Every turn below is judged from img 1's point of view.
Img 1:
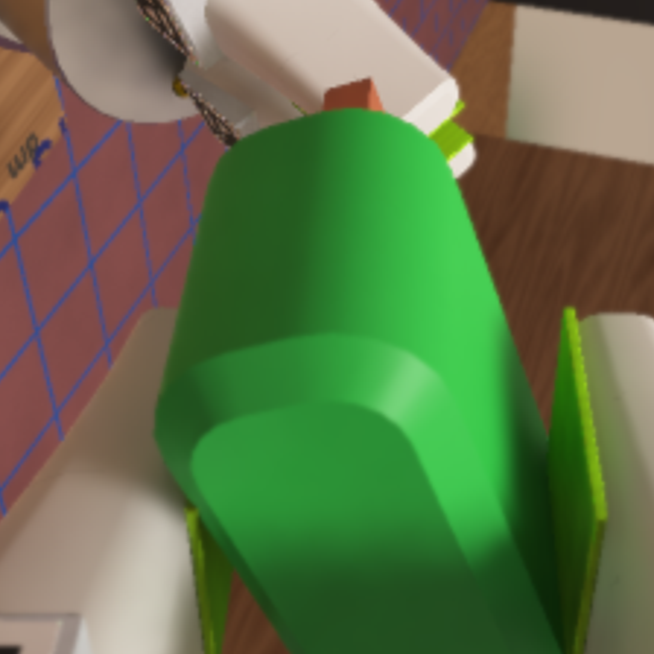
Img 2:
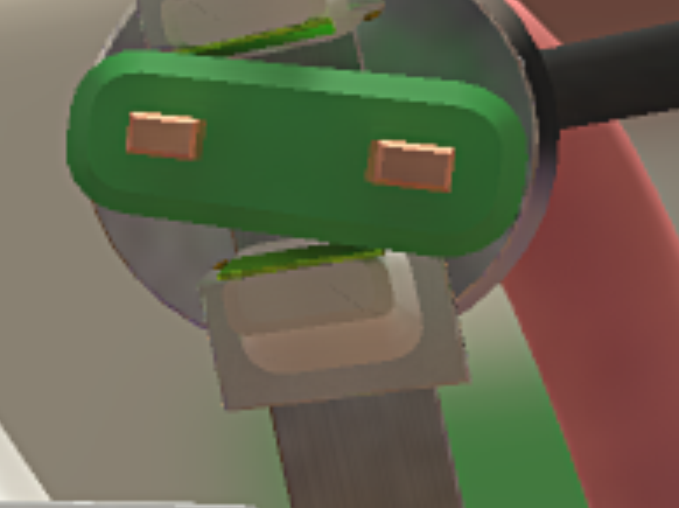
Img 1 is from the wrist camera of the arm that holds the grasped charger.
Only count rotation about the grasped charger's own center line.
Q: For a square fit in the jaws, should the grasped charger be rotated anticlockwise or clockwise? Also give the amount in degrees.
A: Clockwise, 18.9°
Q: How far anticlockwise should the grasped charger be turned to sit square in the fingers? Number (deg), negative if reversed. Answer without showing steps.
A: -18.9
